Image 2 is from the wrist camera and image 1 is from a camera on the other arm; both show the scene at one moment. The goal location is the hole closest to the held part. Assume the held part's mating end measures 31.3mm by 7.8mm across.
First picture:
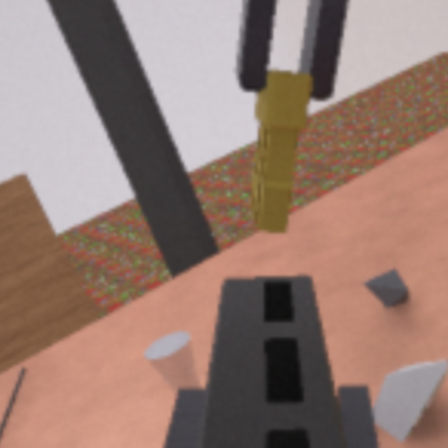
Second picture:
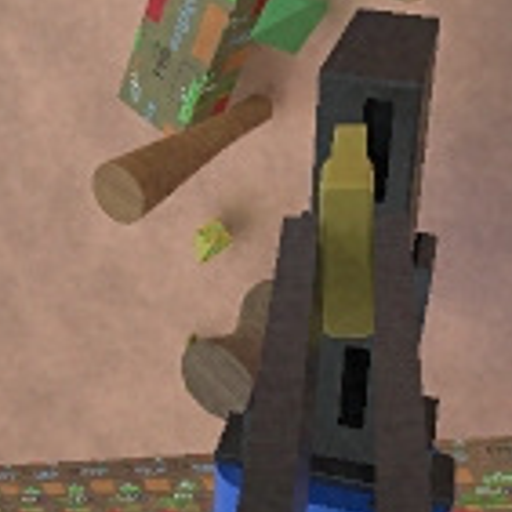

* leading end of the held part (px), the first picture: (266, 221)
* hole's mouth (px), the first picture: (278, 299)
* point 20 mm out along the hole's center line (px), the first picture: (276, 234)
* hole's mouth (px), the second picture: (375, 151)
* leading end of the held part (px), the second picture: (352, 178)
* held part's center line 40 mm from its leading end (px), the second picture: (347, 260)
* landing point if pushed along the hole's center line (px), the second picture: (366, 139)
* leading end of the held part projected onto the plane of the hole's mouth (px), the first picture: (269, 296)

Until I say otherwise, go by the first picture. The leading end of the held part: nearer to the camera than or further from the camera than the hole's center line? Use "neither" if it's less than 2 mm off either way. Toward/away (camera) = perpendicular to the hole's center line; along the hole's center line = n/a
further

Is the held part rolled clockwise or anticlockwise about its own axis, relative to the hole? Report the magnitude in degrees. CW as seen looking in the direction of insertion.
anticlockwise, 5.7°

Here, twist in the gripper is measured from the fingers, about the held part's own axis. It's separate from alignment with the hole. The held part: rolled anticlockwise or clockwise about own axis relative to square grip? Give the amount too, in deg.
0.0°

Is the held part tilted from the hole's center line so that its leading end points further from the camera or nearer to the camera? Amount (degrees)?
nearer, 4.4°

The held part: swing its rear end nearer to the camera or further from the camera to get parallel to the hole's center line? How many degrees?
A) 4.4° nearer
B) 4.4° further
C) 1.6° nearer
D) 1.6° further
A

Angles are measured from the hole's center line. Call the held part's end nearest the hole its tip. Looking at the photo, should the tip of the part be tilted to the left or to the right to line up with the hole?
To the right.

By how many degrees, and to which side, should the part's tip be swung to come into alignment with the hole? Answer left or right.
8.4 degrees, right

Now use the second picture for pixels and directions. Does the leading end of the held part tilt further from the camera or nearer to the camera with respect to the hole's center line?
further

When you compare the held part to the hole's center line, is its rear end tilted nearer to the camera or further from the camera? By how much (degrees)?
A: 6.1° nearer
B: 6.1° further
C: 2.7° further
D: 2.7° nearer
A
